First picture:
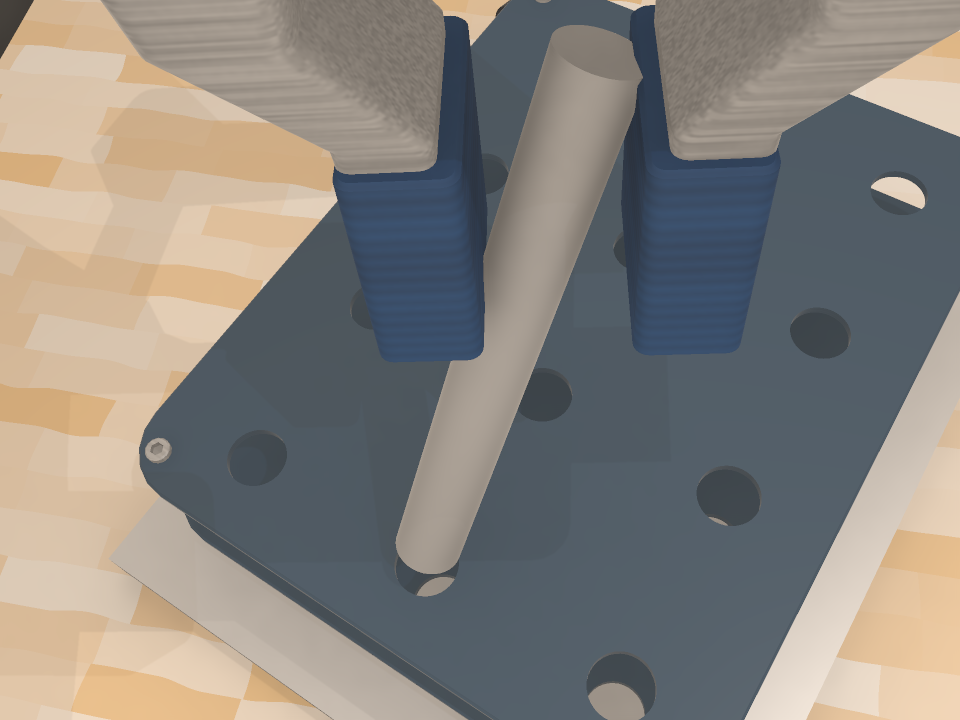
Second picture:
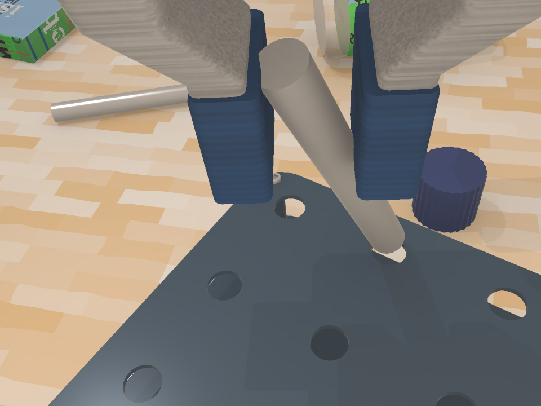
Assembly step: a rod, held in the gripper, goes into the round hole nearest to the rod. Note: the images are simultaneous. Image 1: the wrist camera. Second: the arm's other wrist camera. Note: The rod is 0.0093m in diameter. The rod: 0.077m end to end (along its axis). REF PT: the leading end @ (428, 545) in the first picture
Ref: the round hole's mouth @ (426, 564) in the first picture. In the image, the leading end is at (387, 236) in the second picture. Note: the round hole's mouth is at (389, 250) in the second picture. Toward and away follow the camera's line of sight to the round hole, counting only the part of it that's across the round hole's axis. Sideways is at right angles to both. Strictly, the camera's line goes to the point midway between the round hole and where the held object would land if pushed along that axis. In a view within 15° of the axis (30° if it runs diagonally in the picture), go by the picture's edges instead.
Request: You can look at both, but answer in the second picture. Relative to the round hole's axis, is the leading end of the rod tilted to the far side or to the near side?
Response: Far side

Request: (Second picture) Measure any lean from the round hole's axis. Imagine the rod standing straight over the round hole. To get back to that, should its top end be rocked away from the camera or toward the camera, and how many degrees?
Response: Away from the camera, 20 degrees.

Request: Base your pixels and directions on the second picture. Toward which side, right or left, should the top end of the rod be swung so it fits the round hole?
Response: right

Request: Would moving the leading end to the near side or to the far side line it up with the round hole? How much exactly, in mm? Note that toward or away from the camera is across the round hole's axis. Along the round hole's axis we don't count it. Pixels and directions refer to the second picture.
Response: Far side, 0.8 mm

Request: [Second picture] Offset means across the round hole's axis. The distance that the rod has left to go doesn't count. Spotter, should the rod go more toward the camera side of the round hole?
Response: No

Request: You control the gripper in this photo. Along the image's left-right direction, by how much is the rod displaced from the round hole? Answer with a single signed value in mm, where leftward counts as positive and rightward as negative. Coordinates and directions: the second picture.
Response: +0.9 mm

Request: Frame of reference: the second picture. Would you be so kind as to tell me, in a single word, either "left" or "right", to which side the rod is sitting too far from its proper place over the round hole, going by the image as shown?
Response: left
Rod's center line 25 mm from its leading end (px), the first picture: (468, 430)
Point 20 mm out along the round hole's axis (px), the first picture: (408, 517)
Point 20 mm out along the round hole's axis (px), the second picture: (394, 201)
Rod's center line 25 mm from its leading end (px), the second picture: (364, 199)
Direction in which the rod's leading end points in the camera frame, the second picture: [0.38, 0.39, 0.84]
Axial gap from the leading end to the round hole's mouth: 6.9 mm
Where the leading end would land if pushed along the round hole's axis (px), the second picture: (385, 252)
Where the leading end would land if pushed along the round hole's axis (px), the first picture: (433, 560)

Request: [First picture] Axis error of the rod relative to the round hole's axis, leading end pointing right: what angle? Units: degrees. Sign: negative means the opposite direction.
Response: -22

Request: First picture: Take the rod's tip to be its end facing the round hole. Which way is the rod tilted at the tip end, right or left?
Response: Left
